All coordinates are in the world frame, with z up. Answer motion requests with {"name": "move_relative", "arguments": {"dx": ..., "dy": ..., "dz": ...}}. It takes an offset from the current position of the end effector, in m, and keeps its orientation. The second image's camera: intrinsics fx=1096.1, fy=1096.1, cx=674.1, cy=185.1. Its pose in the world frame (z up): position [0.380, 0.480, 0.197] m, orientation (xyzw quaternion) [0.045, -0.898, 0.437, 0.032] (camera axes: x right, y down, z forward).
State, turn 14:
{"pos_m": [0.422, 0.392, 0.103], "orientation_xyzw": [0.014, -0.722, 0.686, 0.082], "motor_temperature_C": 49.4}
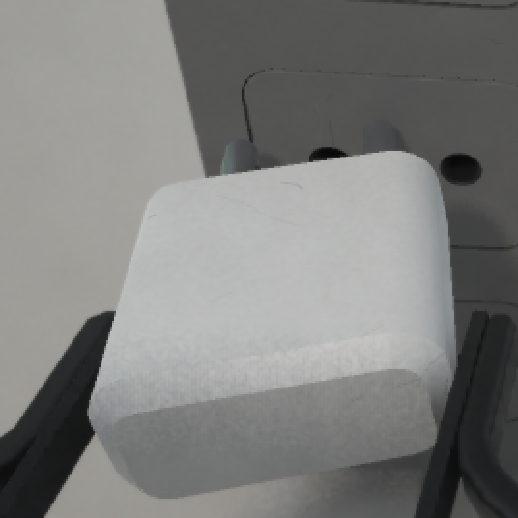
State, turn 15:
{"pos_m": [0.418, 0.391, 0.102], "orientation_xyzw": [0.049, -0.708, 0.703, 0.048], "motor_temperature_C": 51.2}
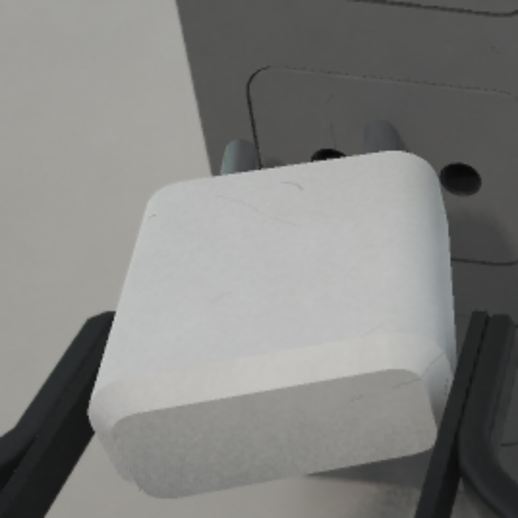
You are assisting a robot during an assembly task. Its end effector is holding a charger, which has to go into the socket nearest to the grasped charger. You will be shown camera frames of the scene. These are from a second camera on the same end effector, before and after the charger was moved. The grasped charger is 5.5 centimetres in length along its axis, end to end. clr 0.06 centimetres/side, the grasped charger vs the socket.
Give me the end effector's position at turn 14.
[0.422, 0.392, 0.103]
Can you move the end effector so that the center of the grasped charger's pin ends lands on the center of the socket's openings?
{"name": "move_relative", "arguments": {"dx": -0.011, "dy": -0.003, "dz": -0.007}}
